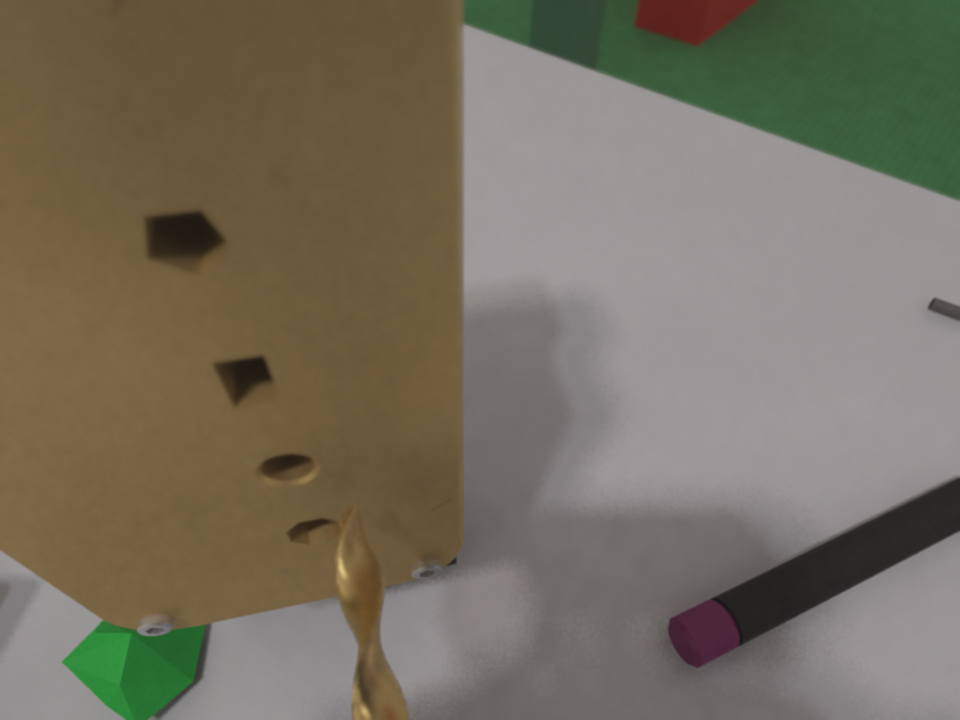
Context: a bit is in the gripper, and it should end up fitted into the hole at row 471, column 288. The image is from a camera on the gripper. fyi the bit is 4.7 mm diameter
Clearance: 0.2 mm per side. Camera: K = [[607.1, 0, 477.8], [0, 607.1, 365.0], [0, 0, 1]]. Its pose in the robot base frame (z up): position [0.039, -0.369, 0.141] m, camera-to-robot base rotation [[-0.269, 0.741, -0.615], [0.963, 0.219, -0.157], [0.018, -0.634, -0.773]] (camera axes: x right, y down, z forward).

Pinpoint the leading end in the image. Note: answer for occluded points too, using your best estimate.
(350, 518)
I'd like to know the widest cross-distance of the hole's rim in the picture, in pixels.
55 px
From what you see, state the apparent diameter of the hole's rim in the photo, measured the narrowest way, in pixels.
27 px
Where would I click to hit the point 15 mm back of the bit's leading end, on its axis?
(373, 671)
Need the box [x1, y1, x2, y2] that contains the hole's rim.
[260, 456, 315, 484]
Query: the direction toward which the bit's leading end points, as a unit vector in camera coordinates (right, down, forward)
[-0.27, -0.75, 0.61]
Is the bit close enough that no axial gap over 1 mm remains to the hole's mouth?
No
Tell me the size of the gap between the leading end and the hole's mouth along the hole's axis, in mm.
2.9 mm
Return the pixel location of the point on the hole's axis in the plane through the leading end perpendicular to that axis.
(288, 497)
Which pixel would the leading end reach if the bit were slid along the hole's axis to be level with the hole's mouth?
(347, 493)
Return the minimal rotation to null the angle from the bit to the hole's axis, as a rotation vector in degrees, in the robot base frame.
[0, 0, -3]
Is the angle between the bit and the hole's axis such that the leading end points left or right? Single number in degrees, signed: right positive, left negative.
-3
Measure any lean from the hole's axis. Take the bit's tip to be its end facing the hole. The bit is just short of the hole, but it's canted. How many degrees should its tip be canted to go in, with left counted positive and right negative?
-3°
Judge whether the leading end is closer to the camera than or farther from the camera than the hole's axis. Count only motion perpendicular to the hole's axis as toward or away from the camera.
Farther
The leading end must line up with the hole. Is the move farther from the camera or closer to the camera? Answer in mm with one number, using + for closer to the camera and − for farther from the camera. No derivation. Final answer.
5.8
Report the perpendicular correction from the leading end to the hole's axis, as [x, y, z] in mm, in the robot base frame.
[2.2, -4.2, 6.5]
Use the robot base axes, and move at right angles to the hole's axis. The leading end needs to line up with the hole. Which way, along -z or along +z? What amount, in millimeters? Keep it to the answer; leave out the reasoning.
+z, 6.5 mm
